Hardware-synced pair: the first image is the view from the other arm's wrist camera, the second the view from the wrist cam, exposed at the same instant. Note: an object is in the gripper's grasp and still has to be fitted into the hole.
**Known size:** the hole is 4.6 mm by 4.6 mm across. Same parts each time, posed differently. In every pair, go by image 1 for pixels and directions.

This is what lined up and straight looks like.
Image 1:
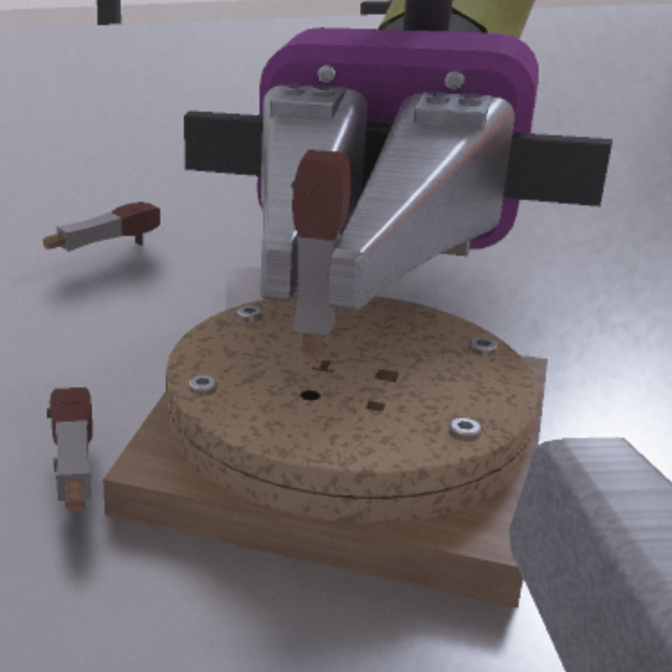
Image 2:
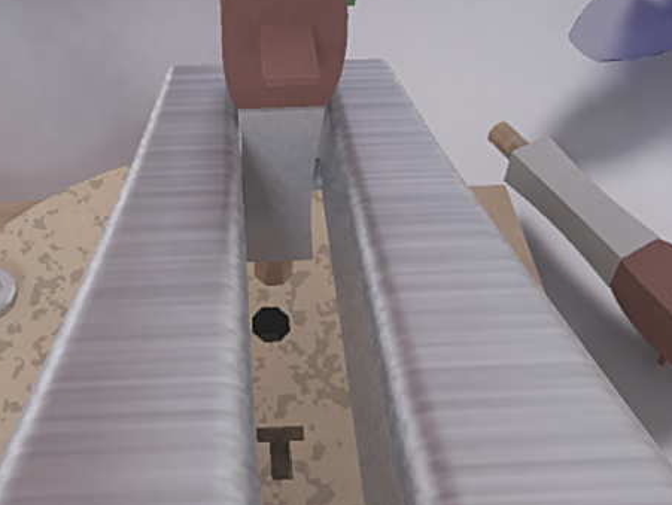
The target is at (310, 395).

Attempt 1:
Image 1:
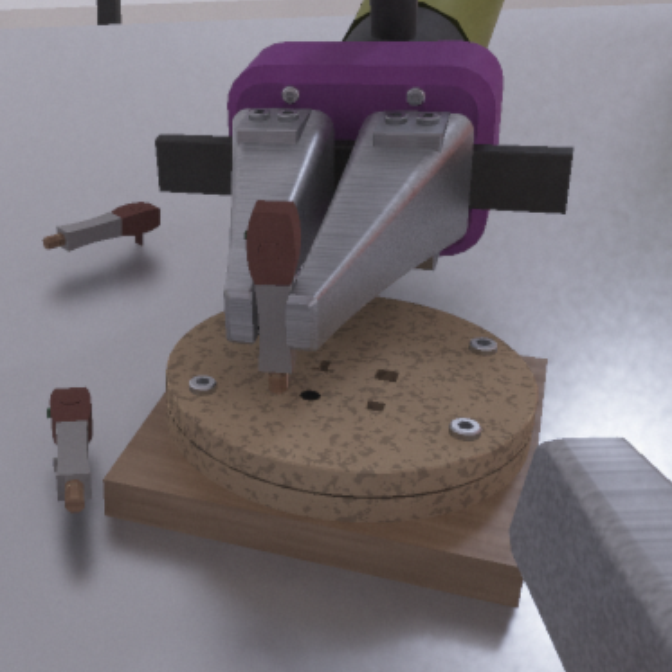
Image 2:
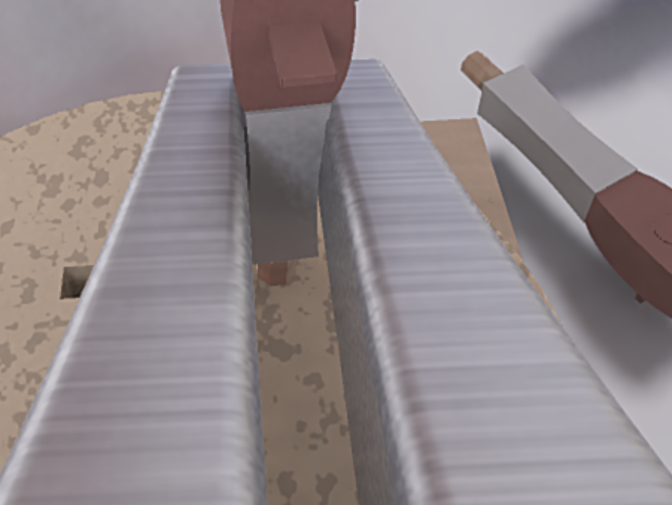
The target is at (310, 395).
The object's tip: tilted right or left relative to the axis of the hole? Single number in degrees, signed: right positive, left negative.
+3

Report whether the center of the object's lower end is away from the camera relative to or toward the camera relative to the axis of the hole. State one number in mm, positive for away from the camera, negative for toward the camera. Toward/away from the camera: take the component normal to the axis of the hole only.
+1.8

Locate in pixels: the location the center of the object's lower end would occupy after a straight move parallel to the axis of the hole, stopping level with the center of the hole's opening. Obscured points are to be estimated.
(278, 389)

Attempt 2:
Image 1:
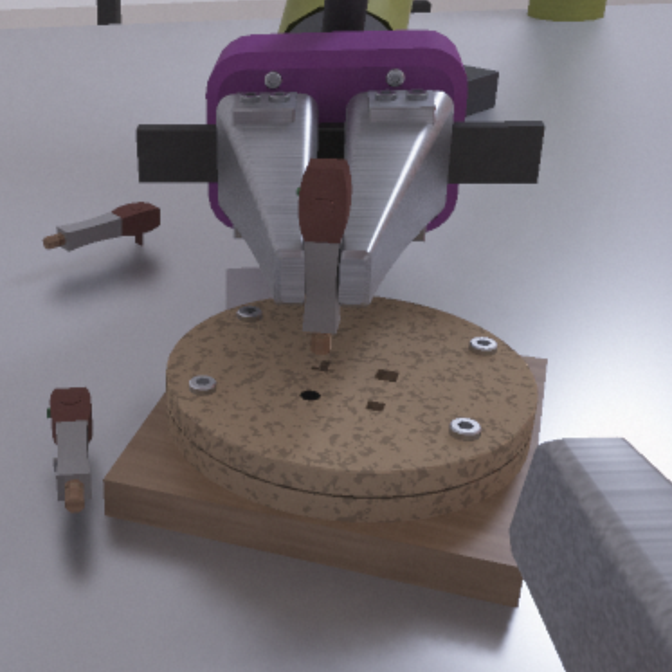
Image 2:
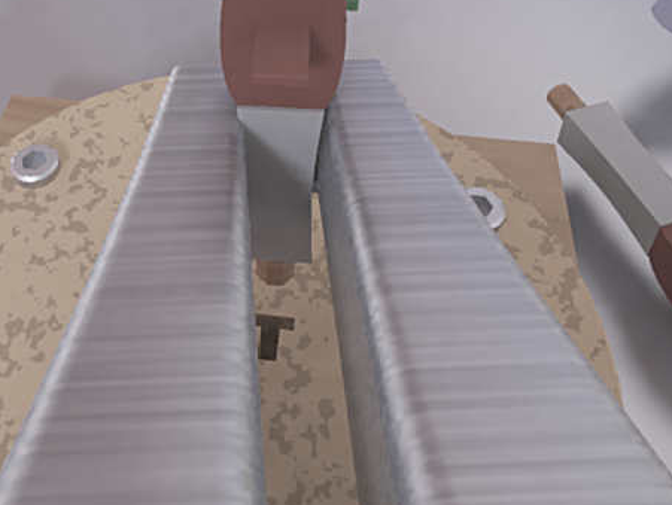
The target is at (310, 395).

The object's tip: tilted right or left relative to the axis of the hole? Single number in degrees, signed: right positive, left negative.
+1

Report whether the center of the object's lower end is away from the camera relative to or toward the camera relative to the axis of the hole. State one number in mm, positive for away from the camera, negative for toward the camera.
+10.1

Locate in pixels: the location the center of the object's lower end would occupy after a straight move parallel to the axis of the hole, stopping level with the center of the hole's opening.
(319, 374)

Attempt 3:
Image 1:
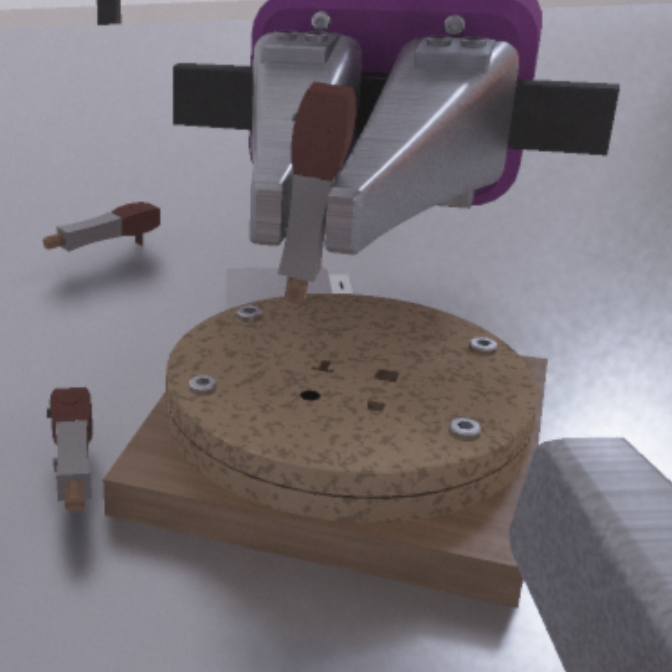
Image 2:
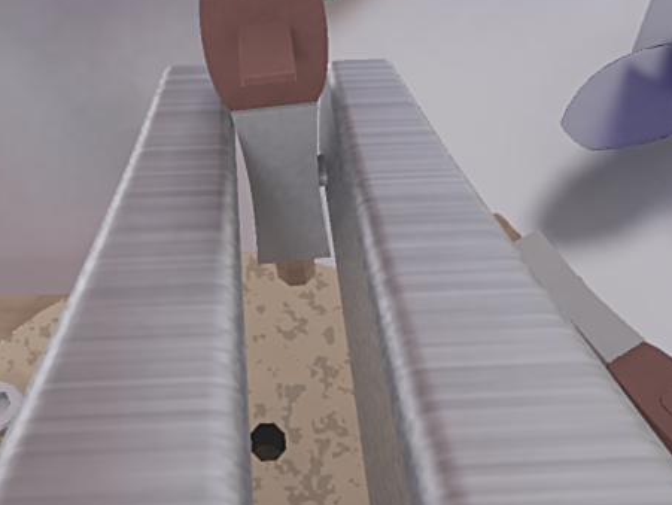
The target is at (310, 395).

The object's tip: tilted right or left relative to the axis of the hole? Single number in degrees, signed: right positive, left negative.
-6

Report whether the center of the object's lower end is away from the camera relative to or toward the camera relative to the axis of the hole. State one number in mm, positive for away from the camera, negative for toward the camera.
-5.5

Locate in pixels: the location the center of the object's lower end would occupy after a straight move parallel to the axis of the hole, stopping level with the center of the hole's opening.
(289, 406)

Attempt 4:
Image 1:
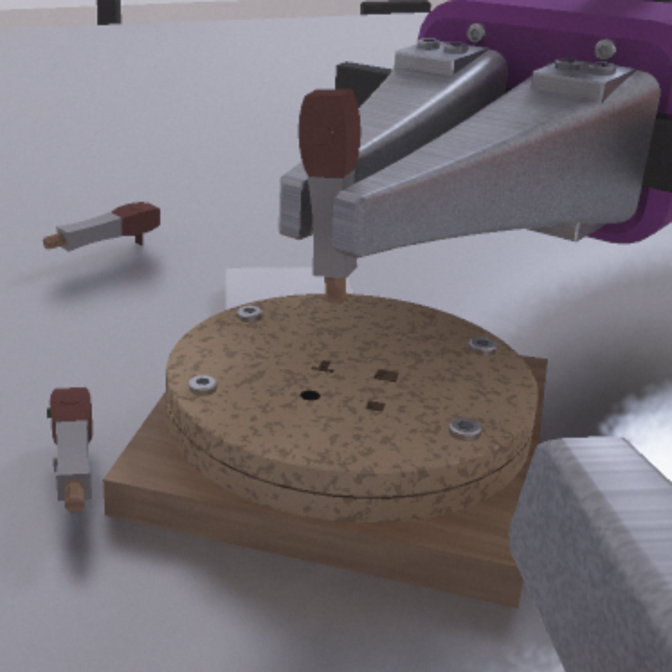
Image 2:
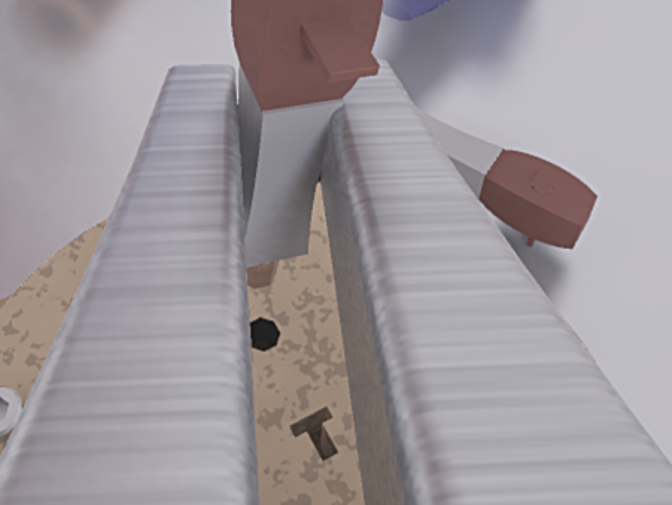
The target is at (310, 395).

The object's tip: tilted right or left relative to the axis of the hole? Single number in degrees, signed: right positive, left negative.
+5

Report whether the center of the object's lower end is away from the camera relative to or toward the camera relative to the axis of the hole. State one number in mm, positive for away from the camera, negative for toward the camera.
+4.0

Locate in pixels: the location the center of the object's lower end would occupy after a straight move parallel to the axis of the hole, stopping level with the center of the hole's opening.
(330, 388)

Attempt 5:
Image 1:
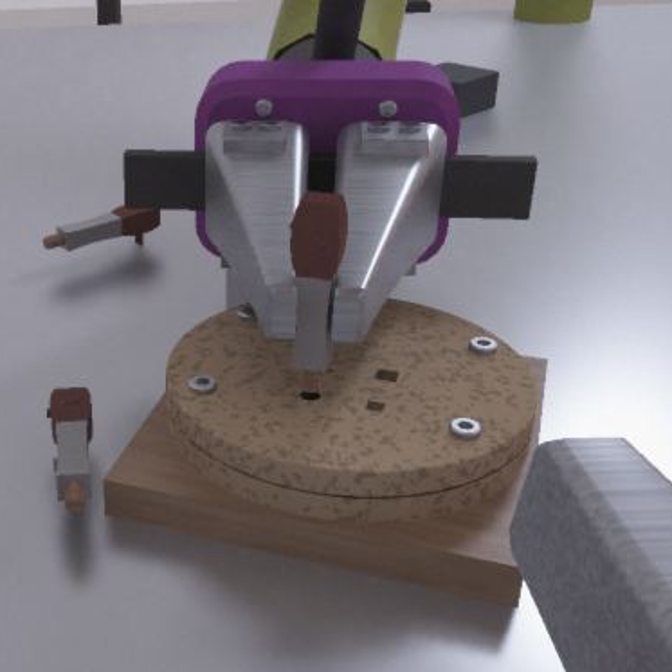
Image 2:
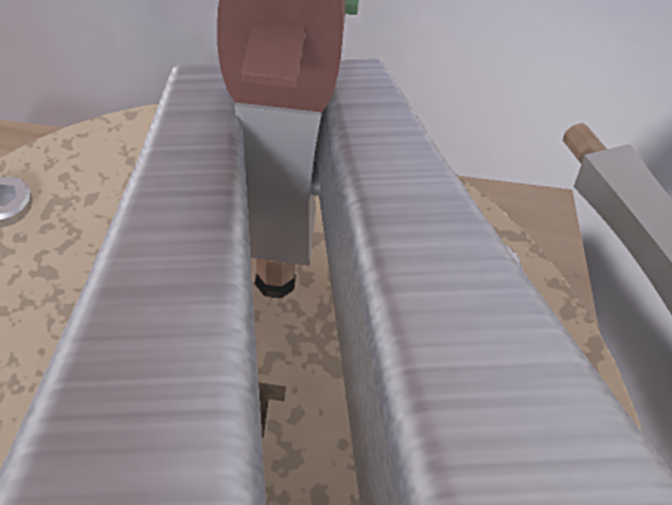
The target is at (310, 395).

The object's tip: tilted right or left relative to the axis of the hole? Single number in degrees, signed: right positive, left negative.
0

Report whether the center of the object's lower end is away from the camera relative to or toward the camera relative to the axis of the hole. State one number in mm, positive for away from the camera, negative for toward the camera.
0.0

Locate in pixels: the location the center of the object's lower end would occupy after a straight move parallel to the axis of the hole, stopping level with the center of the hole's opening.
(309, 395)
